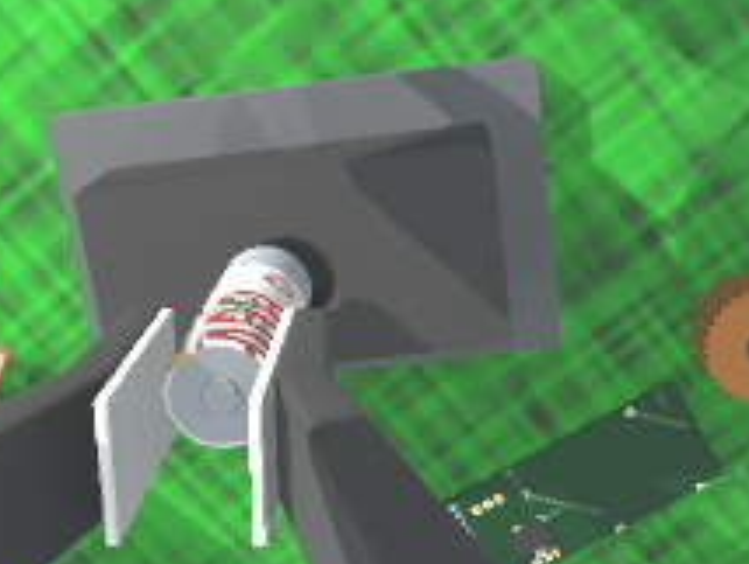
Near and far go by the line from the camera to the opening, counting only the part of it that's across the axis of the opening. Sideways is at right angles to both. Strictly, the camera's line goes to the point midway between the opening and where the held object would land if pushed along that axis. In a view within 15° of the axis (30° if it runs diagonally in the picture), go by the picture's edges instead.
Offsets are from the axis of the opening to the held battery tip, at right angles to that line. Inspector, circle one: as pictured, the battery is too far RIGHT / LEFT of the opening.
Left

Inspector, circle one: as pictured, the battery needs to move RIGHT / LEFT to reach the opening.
Right

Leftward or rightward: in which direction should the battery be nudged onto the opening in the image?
Rightward

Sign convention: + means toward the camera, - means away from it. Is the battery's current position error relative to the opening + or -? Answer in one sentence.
The error is +.

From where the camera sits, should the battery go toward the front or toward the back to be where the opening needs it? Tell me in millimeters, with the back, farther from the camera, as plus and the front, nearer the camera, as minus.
+1.1 mm

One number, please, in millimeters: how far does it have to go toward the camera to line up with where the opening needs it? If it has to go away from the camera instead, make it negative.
-1.1 mm
